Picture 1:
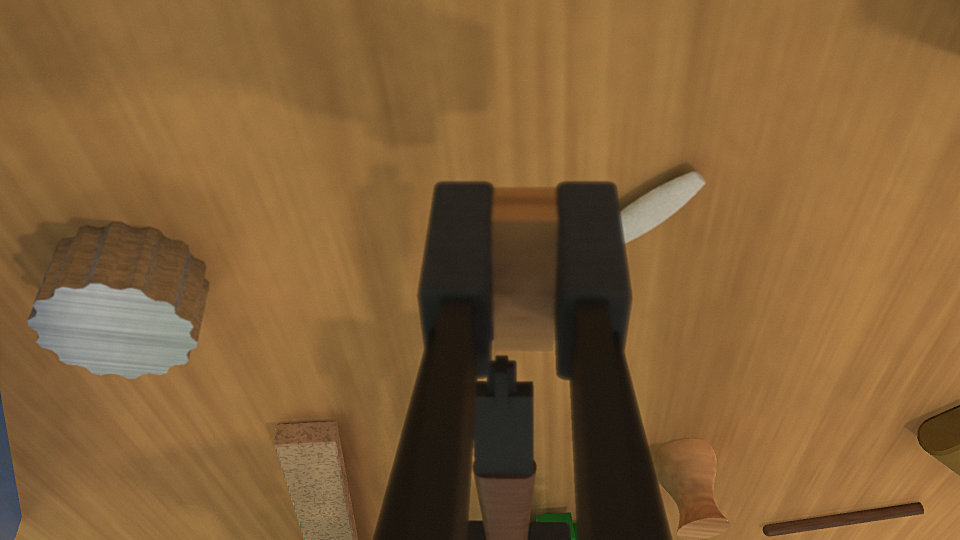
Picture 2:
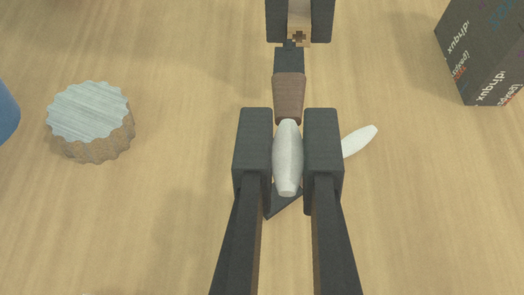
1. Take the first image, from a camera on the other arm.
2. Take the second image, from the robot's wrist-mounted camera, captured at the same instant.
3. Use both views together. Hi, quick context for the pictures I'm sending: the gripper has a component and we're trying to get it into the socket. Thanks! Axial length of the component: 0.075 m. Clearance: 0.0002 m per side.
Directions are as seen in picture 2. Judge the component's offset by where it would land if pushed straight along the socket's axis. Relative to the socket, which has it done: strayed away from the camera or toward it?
toward
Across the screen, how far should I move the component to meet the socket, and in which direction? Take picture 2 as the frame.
4 mm to the right
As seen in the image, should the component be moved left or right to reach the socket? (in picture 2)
Right
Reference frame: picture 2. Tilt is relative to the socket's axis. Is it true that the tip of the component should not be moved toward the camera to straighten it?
No
